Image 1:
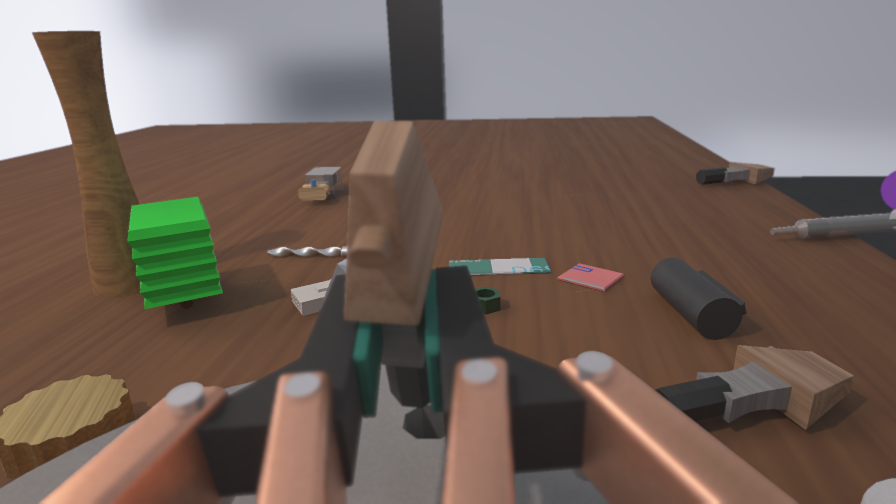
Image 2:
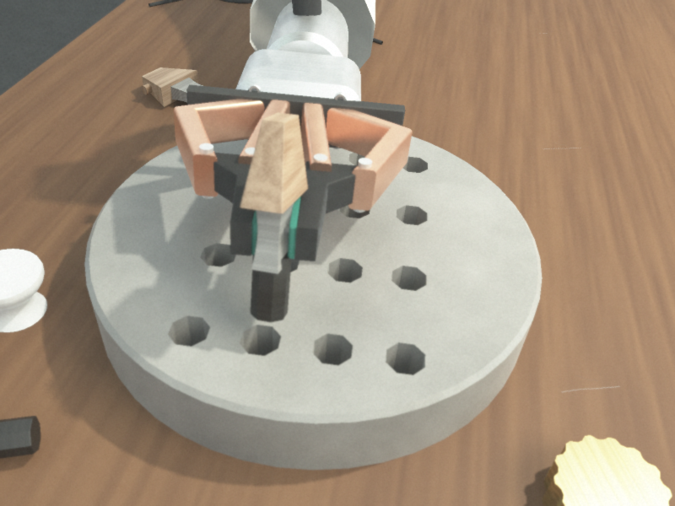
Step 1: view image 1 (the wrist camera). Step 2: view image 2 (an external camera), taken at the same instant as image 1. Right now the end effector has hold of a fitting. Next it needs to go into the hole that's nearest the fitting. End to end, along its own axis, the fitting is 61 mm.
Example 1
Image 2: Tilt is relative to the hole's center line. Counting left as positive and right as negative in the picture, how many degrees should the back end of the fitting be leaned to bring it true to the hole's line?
4°
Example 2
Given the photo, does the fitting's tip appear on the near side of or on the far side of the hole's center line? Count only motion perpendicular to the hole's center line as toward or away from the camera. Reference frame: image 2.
Far side
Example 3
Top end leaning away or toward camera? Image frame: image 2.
away
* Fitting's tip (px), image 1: (416, 387)
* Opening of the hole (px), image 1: (430, 421)
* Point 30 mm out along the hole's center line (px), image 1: (424, 303)
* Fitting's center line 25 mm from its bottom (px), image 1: (406, 310)
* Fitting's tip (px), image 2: (268, 314)
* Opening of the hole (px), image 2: (260, 339)
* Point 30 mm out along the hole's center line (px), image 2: (258, 272)
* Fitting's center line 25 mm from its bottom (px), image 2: (273, 239)
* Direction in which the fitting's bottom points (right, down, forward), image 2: [-0.09, 0.93, 0.35]
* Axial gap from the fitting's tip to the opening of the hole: 11 mm
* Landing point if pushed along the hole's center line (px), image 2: (269, 336)
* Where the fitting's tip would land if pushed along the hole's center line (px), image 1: (419, 426)
